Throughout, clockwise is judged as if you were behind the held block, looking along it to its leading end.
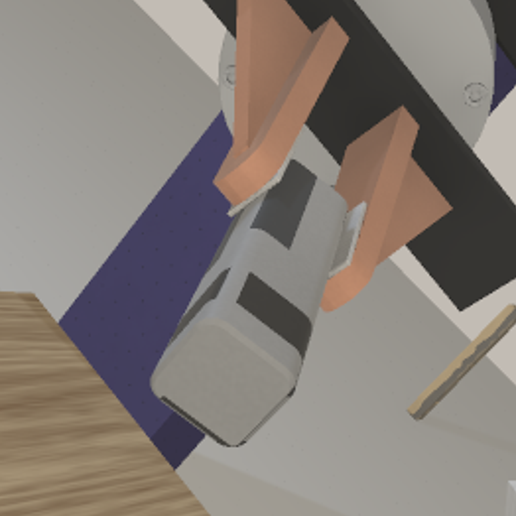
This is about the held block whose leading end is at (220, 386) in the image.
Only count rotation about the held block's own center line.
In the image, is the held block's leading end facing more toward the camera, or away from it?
Toward
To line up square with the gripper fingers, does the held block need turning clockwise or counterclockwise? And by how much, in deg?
Counterclockwise, 12°
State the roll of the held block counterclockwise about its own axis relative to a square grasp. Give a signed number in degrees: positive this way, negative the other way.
-12
